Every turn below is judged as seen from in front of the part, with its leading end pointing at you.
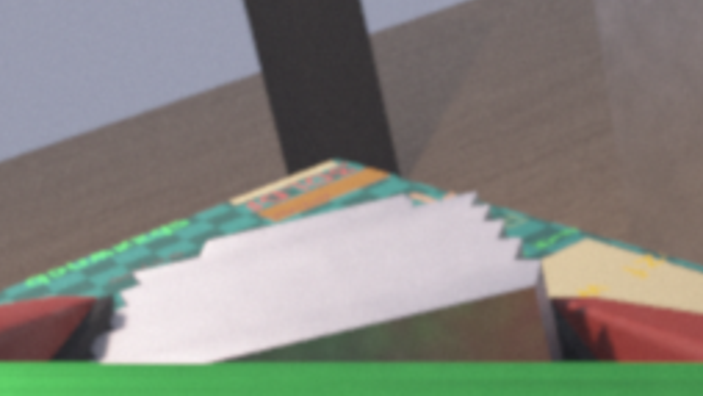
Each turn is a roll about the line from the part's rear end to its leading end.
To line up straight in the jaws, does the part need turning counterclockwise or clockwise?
counterclockwise
